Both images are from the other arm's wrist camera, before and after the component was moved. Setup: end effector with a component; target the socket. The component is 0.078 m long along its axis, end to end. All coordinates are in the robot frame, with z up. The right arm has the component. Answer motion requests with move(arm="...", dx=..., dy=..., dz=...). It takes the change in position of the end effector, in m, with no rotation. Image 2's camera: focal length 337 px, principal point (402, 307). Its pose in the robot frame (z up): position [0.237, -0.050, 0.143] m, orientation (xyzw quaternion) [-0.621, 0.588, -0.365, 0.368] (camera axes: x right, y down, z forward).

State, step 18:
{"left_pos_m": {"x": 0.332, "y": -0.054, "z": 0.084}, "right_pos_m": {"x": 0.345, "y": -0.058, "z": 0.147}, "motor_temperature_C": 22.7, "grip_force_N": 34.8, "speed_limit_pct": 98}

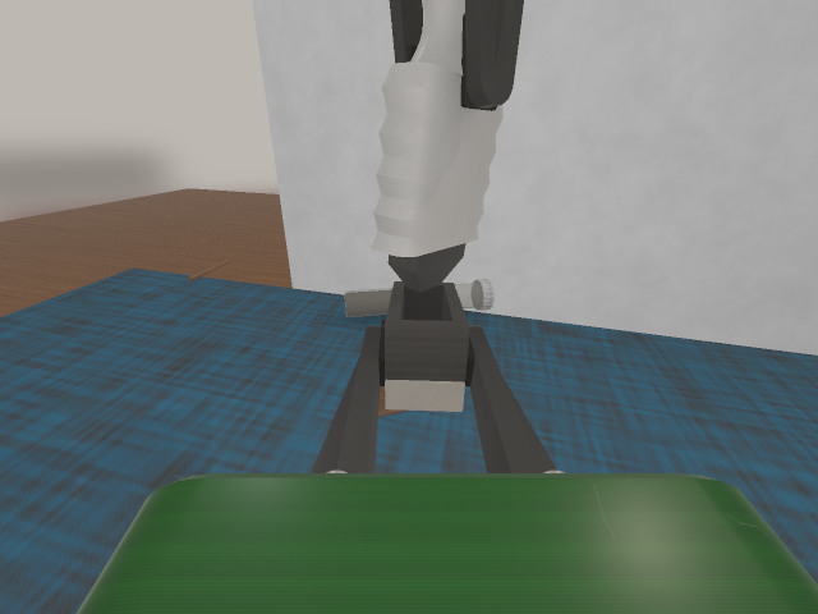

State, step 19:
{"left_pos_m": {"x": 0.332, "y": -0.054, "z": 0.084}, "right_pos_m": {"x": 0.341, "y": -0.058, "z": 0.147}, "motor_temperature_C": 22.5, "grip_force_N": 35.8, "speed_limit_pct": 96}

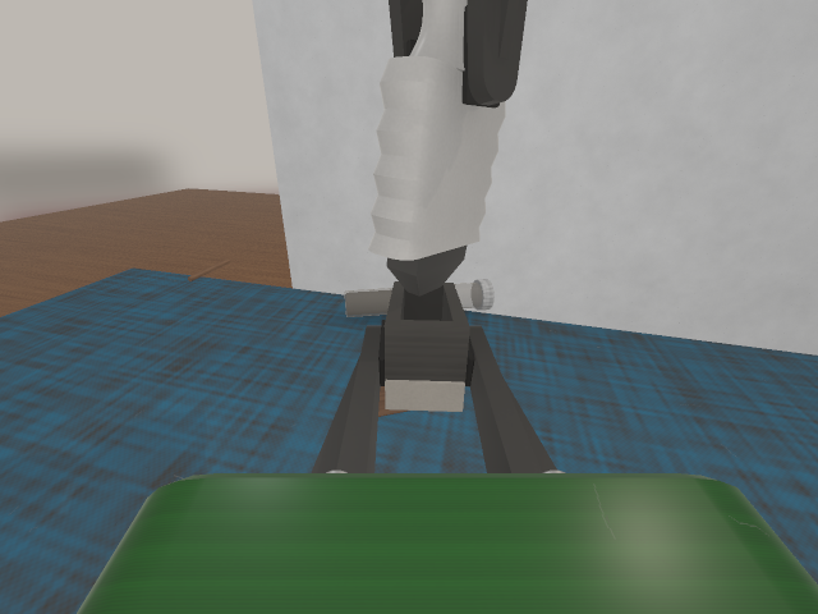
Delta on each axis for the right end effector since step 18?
{"x": -0.004, "y": 0.000, "z": 0.000}
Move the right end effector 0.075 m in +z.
move(arm="right", dx=0.000, dy=0.000, dz=0.075)
